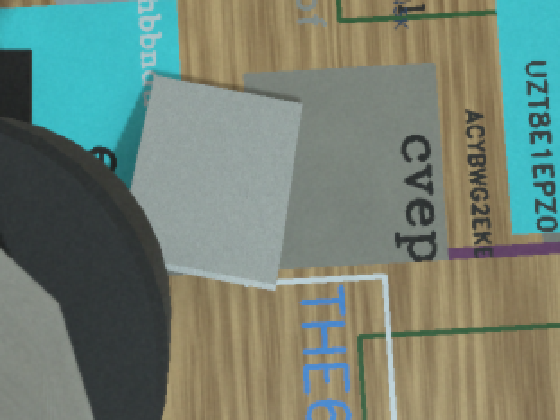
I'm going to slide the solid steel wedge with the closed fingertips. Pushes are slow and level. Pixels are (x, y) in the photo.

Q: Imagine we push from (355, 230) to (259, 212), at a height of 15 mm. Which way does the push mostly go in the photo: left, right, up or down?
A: left

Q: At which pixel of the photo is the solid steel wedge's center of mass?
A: (207, 202)

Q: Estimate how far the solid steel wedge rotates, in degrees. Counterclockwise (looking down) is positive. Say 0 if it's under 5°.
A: 0
